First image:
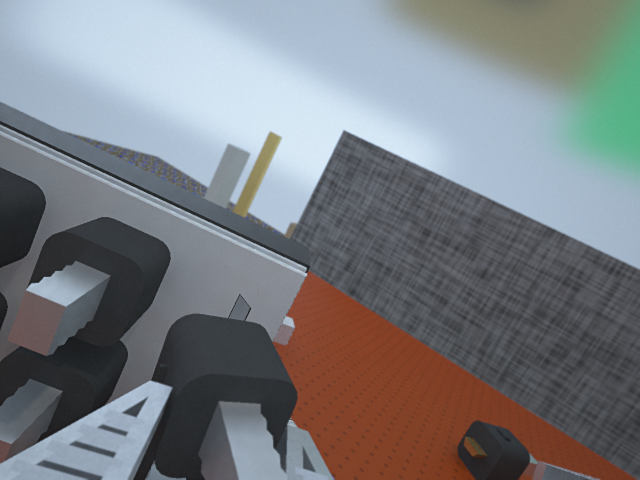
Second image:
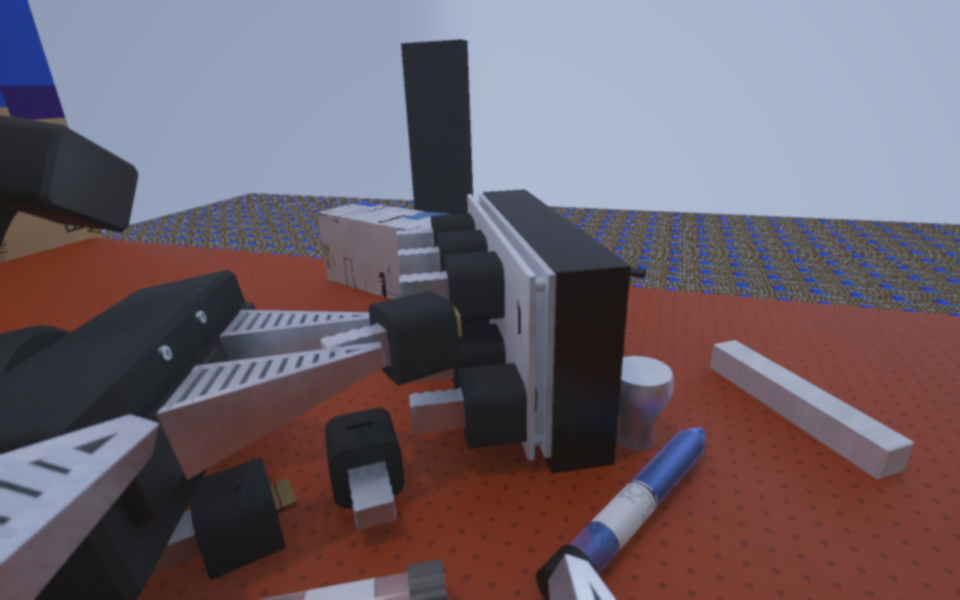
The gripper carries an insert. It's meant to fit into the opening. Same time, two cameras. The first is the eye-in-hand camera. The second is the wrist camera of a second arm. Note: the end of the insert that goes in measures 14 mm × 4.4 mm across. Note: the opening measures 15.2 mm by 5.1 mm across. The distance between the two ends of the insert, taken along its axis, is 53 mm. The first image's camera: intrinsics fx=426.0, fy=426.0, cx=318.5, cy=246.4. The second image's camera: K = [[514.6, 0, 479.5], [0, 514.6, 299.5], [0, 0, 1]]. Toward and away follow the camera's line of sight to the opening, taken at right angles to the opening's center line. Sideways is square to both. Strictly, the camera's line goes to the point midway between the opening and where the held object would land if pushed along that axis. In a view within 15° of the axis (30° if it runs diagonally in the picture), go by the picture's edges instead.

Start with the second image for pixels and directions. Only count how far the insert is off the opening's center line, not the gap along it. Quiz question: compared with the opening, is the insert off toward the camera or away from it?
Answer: Away from it
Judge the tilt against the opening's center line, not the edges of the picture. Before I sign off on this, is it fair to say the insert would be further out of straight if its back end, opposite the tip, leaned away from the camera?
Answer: No
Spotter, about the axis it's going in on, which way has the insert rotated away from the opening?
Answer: Counterclockwise
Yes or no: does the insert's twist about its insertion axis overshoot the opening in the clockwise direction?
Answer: No
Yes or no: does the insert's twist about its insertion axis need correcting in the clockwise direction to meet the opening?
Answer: Yes
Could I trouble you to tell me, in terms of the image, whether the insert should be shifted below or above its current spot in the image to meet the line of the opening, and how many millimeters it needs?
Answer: Below, 0.9 mm
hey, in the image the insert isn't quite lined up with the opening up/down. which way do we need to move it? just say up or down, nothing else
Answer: down
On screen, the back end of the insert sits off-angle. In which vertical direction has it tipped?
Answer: Down
